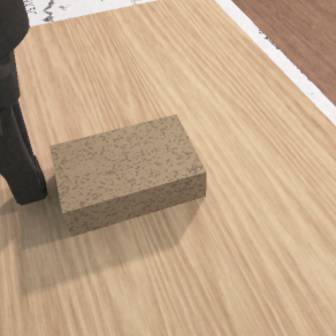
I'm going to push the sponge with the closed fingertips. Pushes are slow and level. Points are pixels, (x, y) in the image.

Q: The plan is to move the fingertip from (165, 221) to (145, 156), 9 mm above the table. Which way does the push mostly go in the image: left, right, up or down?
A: up

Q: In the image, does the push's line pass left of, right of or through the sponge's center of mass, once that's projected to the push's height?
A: Right of it

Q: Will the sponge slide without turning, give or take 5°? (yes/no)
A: no
